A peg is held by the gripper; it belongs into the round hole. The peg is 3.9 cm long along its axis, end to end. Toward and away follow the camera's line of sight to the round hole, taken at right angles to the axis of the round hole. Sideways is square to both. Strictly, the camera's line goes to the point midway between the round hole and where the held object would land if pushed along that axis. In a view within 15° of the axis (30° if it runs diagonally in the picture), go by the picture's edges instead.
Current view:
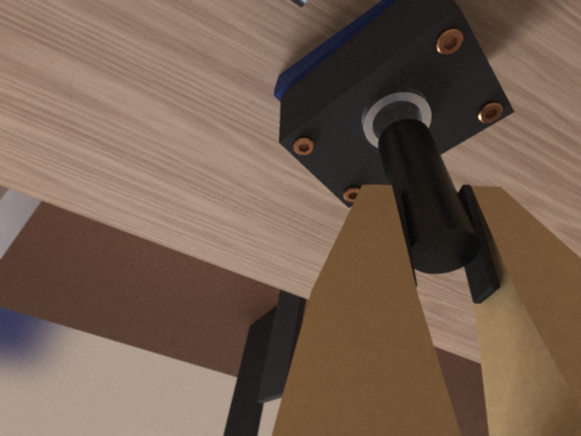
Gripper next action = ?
It's lined up and straight, so push it straight in.
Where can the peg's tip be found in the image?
[403, 141]
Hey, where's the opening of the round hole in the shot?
[397, 123]
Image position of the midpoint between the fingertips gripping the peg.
[424, 194]
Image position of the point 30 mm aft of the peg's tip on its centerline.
[432, 220]
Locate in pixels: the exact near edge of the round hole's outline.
[390, 103]
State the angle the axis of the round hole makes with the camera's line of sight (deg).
34.4 degrees
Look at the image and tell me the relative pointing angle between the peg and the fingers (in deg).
12.6 degrees
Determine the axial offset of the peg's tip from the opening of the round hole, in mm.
9 mm
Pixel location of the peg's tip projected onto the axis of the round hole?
[403, 141]
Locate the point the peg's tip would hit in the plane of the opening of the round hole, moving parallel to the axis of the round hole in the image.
[397, 122]
